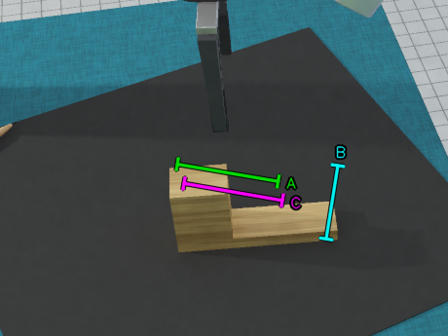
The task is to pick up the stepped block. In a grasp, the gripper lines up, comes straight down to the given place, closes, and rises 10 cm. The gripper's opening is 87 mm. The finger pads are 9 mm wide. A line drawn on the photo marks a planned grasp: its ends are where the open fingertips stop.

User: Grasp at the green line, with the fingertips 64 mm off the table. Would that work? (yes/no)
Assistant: no
